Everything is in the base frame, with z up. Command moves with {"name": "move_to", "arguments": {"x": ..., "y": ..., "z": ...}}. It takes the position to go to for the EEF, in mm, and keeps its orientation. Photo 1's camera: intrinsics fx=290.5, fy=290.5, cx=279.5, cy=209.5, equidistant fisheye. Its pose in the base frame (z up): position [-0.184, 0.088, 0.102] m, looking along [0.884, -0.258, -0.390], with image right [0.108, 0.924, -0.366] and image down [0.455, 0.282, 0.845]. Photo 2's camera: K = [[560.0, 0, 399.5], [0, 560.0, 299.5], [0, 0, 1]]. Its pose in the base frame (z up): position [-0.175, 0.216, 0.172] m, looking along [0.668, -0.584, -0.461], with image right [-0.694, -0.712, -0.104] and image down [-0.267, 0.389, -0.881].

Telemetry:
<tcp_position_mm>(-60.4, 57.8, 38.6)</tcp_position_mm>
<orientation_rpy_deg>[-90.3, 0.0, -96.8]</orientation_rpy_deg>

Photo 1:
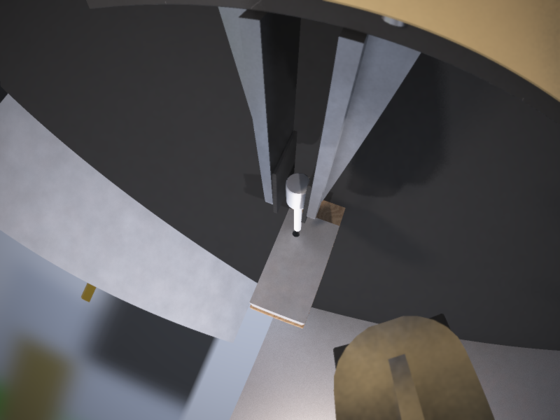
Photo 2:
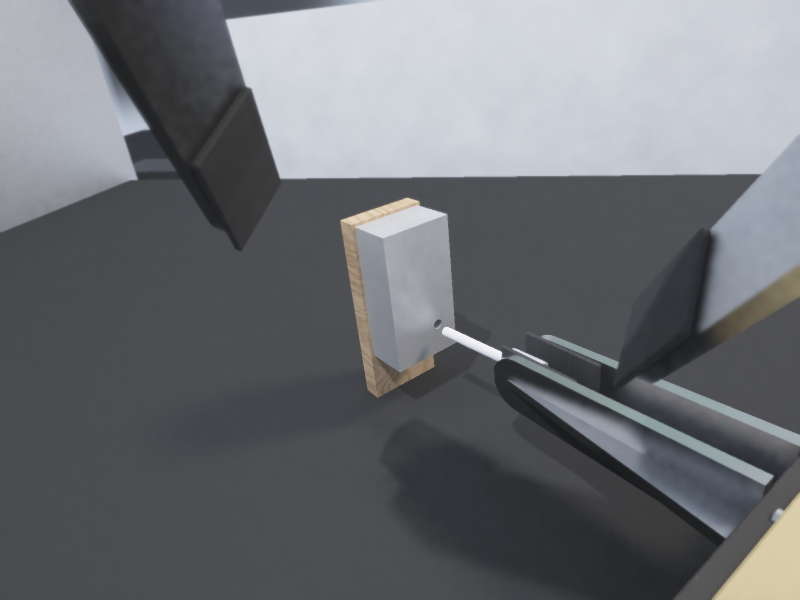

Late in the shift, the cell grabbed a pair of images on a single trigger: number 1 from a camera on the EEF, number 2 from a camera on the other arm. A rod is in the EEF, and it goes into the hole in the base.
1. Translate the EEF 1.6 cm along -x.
{"name": "move_to", "arguments": {"x": -76.4, "y": 57.8, "z": 38.6}}

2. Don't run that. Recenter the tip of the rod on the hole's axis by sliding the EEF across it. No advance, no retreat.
{"name": "move_to", "arguments": {"x": -60.4, "y": 57.8, "z": 40.4}}

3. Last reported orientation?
[-90.3, 0.0, -96.8]
